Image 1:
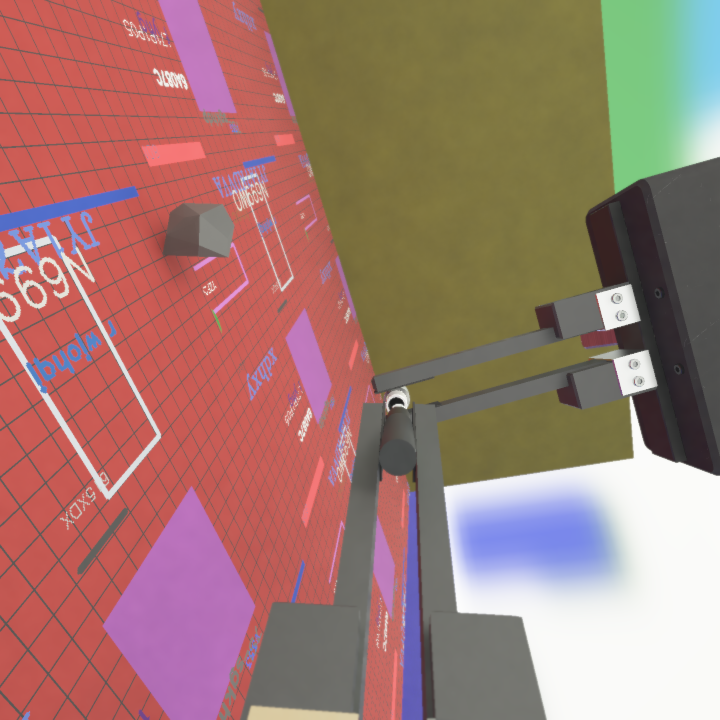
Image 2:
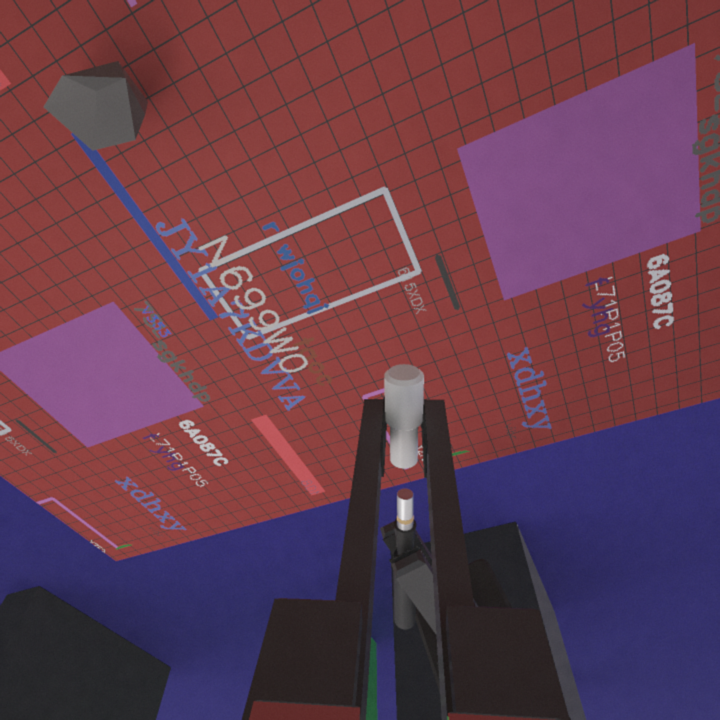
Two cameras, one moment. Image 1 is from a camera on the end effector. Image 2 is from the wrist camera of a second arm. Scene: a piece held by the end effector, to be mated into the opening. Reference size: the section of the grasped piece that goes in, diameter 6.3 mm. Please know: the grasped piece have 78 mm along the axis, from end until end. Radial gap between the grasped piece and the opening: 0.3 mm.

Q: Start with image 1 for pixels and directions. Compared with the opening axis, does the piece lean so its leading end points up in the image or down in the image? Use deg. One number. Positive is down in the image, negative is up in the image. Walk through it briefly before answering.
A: Leading end at [398, 411]
50 mm back along its center line: [398, 435]
If it were straight, that would be at [398, 435]
The difference has a component of 0.0 px up in the image
At about 3.15 px/mm, that's 0.0 / 3.15 = 0.0 mm
Its tail end leans asin(0.0 / 50) = 0° that way
So: 0
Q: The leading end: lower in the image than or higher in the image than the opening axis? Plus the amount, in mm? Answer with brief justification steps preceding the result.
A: Leading end at [398, 411], opening at [396, 405]
Gap along the axis ≈ 15.9 mm
Pushed straight in, it lands at [398, 405]
Its miss has a component of 0.4 px down in the image
Scale that way ≈ 2.22 px/mm
Offset = 0.4 / 2.22 = 0.2 mm
So: 0.2 mm lower
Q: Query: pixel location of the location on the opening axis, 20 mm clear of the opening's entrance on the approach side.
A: [395, 412]
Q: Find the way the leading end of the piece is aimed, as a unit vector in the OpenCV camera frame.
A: [0.08, -0.06, 1.00]
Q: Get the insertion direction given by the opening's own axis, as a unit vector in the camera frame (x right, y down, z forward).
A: [0.08, -0.06, 1.00]
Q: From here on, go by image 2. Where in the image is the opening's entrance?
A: [403, 459]
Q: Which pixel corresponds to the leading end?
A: [405, 494]
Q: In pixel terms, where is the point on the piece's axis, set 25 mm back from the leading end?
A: [405, 539]
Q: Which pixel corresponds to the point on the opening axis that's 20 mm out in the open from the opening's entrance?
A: [403, 499]
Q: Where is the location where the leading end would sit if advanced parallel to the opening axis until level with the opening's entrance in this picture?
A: [405, 461]
